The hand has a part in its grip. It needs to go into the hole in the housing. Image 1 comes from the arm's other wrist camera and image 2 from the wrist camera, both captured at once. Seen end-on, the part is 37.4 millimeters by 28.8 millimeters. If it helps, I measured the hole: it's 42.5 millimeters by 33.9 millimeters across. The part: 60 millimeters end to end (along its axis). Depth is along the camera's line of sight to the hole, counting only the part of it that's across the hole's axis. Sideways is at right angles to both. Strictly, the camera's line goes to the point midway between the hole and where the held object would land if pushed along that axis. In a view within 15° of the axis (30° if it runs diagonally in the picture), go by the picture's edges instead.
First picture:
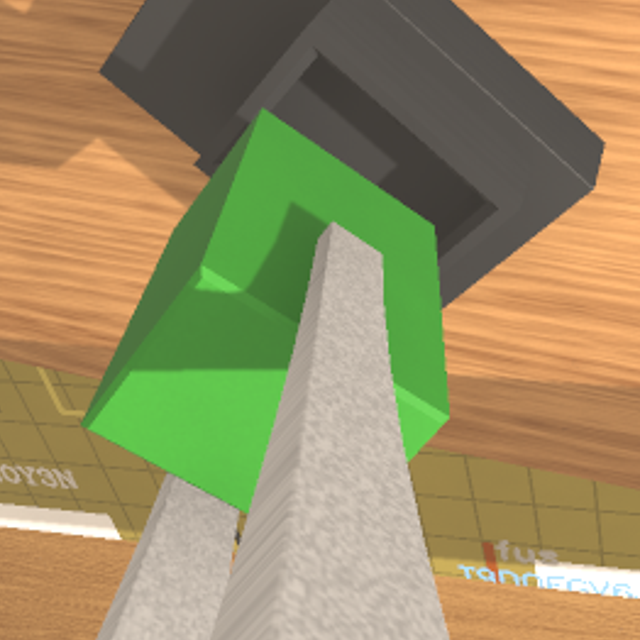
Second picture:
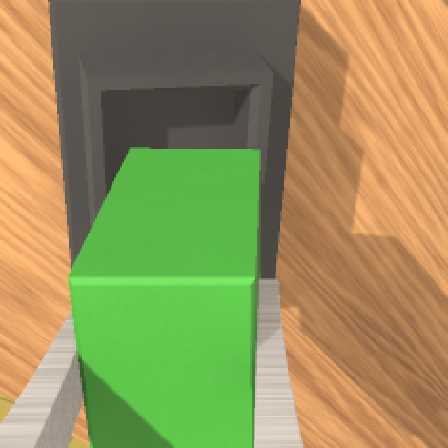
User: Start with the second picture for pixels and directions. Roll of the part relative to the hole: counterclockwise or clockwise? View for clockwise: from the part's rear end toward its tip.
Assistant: counterclockwise
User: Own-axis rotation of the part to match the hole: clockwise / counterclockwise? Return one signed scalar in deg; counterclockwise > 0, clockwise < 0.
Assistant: -3
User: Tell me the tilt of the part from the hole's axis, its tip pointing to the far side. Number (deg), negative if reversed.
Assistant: 13
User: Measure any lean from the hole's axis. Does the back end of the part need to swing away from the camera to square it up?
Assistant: Yes
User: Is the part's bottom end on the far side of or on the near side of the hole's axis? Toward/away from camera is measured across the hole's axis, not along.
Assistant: far side
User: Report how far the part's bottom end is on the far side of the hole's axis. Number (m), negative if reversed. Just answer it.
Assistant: 0.0031
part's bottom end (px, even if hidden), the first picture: (305, 225)
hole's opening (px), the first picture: (350, 186)
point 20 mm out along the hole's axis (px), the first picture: (315, 243)
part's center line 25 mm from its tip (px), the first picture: (292, 291)
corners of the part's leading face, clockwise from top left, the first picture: (264, 113), (427, 224), (342, 325), (181, 225)
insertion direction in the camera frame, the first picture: [0.24, -0.56, 0.79]
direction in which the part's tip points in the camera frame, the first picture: [-0.05, -0.44, 0.90]
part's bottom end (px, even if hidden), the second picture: (199, 222)
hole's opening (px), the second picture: (182, 174)
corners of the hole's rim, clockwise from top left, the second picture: (109, 98), (252, 91), (243, 238), (116, 252)
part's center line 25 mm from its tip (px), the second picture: (188, 274)
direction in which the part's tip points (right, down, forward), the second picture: [-0.05, -0.44, 0.90]
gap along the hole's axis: 0.0178 m
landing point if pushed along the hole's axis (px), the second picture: (183, 186)
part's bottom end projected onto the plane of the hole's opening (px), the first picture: (337, 175)
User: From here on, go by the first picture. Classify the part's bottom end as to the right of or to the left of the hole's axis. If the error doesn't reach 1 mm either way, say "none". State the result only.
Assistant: left
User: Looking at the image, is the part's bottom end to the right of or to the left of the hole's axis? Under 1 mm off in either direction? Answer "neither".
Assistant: left
